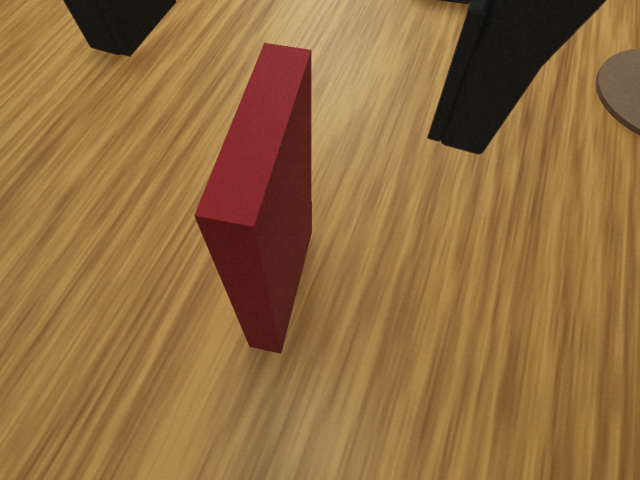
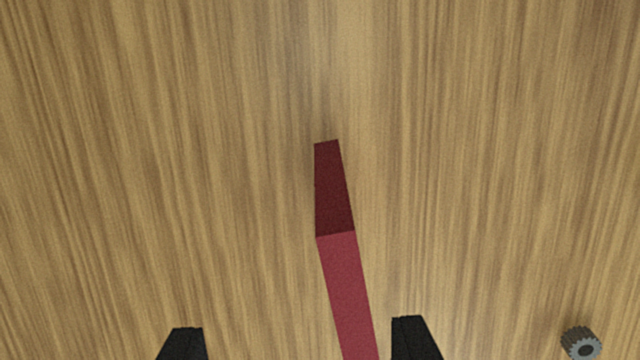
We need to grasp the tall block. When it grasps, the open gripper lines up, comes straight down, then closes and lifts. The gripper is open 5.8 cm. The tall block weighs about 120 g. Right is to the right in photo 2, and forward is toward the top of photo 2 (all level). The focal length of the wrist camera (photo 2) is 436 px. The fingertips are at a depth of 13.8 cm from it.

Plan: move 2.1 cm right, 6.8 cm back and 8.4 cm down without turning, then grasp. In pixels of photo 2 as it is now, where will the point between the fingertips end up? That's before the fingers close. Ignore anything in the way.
(344, 328)

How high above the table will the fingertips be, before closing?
7.7 cm

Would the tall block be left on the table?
Yes.

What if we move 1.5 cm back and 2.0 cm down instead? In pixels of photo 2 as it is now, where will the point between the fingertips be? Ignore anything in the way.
(301, 336)

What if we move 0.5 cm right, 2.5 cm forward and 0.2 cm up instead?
(314, 280)

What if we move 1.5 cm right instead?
(345, 343)

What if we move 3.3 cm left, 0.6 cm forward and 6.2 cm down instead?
(227, 232)

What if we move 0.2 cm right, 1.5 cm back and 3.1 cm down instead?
(305, 316)

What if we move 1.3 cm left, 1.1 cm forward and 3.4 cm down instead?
(266, 255)

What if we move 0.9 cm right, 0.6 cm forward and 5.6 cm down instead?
(322, 237)
